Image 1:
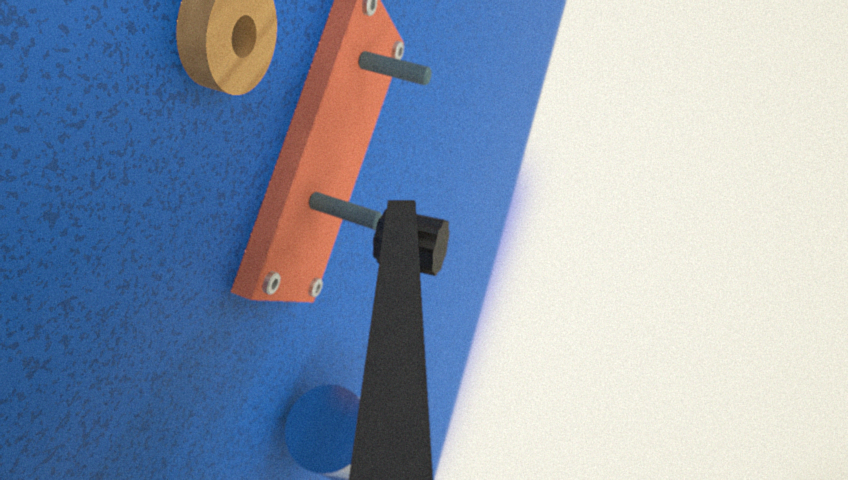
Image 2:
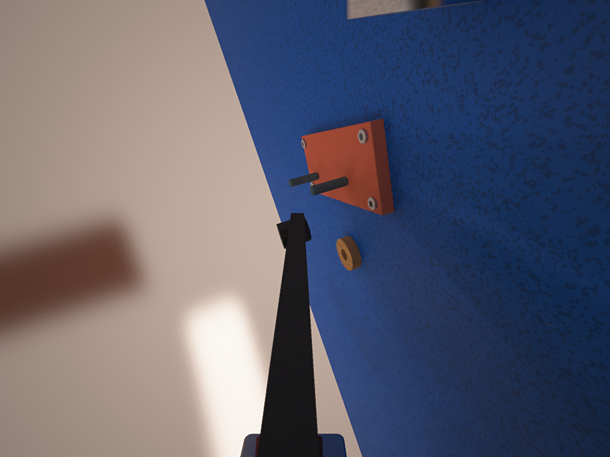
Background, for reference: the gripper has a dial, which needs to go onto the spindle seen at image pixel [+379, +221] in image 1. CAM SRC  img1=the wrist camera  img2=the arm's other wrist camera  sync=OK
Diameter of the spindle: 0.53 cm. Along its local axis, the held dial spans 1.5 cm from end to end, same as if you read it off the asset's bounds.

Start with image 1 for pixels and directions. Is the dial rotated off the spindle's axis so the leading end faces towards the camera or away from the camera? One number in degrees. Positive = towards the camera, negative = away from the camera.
-2
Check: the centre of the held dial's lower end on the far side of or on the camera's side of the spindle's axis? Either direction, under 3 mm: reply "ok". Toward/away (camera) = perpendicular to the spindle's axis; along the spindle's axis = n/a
camera's side
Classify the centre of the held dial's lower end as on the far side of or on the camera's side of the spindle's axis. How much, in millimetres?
camera's side, 18.0 mm
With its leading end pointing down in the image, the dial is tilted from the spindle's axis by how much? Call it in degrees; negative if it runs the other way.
6
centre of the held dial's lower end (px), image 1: (382, 235)
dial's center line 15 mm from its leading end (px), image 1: (440, 247)
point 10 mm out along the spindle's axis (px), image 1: (411, 232)
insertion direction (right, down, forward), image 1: [-0.92, -0.30, 0.24]
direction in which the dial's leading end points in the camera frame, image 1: [-0.94, -0.20, 0.27]
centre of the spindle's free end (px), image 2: (311, 191)
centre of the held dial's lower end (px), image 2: (307, 227)
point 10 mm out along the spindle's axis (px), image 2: (294, 196)
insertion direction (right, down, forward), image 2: [0.92, -0.30, 0.24]
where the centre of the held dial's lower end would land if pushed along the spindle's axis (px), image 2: (320, 223)
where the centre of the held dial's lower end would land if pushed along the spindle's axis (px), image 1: (354, 226)
